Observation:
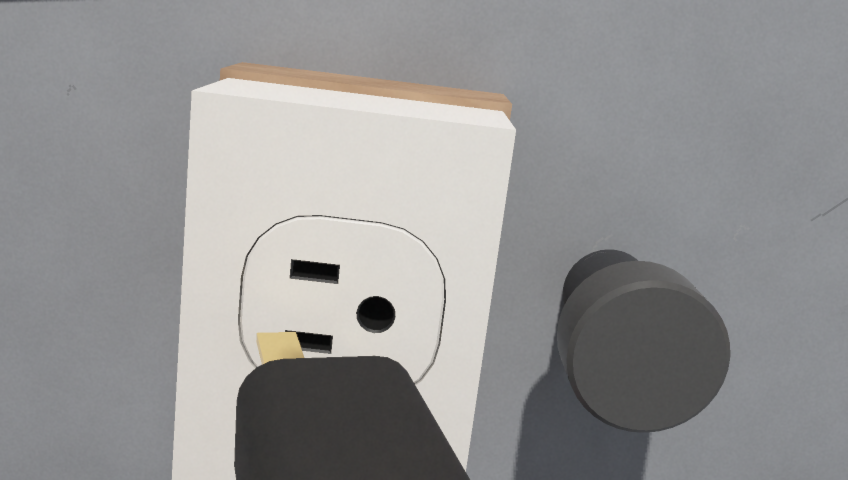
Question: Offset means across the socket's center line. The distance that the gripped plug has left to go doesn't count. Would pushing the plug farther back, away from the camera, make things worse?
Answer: Yes
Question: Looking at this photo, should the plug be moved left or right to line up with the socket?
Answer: It should be moved right.
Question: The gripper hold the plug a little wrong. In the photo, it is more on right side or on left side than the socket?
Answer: Left side
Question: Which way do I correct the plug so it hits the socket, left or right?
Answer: right
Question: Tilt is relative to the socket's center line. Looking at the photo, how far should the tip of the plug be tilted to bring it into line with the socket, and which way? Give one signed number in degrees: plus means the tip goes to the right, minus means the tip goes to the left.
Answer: 17°
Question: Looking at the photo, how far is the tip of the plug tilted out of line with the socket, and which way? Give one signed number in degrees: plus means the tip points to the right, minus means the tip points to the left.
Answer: -17°
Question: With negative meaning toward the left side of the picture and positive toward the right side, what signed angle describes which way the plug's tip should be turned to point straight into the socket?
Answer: +17°
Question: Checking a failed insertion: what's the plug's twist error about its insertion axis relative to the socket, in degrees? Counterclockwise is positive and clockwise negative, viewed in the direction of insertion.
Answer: 2°
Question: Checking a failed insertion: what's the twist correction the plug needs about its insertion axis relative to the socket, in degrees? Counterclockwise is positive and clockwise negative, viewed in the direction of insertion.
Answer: -2°
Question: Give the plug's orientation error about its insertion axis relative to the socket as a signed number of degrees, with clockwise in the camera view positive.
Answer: -2°
